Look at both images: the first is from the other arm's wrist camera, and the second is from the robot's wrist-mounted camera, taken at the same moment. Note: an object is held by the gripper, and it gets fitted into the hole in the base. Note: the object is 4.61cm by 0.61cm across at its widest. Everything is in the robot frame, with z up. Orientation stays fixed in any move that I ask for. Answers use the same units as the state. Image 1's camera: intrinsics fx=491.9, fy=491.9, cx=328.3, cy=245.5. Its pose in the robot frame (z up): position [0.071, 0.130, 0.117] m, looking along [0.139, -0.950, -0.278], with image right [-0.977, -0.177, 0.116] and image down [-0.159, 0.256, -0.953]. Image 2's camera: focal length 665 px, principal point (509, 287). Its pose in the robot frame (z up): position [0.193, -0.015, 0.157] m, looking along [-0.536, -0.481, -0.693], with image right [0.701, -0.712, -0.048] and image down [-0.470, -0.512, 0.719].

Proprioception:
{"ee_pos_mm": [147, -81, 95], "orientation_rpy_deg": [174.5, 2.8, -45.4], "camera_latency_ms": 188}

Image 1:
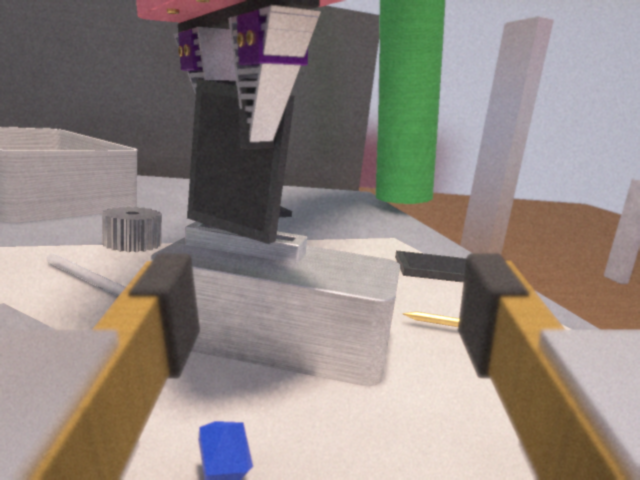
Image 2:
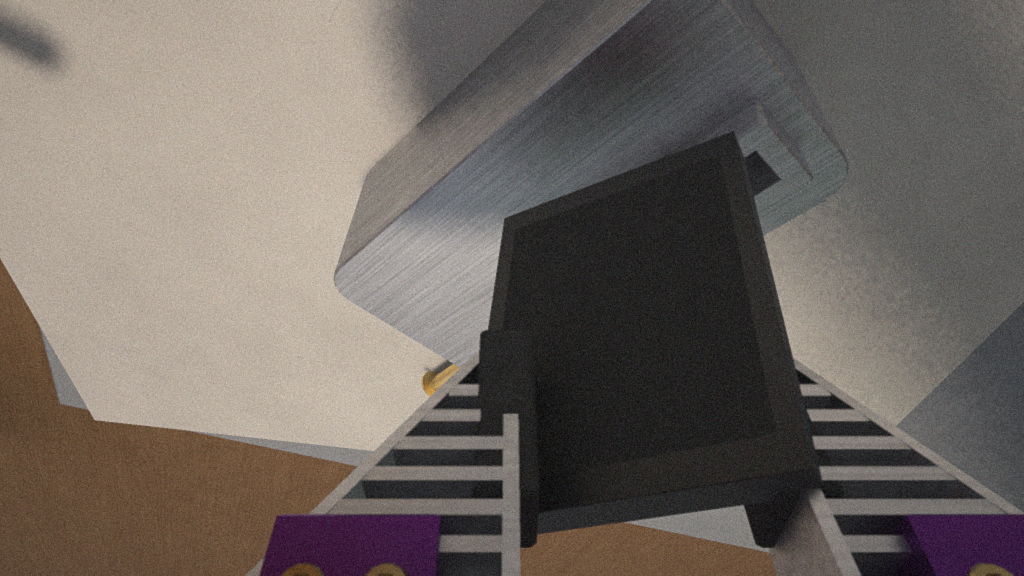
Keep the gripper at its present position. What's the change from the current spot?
[0, 0, 0]
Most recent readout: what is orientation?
[174.5, 2.8, -45.4]
